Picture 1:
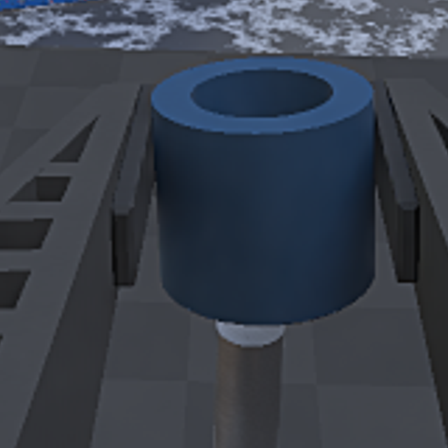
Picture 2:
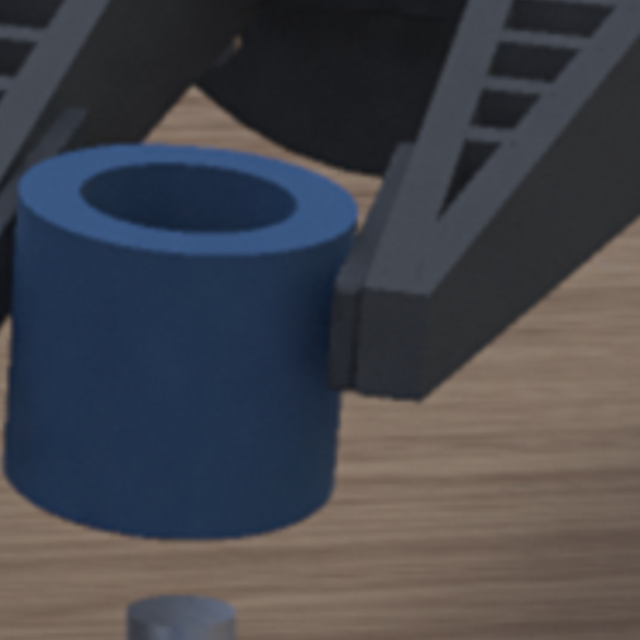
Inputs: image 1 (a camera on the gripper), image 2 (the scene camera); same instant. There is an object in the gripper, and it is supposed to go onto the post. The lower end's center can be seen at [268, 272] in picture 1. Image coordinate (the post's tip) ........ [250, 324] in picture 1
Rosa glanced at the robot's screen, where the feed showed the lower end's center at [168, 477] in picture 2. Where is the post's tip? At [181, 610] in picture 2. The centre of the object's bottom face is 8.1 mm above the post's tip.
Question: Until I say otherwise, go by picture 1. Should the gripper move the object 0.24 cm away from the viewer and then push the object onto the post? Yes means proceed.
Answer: No. Swing the object's top 4° to the right and 6° toward the viewer, pivoting on its lower end. Then make that move, and guide it straight on.
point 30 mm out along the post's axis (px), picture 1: [261, 60]
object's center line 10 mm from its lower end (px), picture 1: [264, 178]
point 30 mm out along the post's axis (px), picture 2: [191, 148]
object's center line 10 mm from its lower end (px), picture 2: [179, 330]
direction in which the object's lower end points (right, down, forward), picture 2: [-0.08, 0.95, 0.30]
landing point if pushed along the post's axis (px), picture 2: [165, 598]
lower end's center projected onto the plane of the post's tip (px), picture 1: [264, 340]
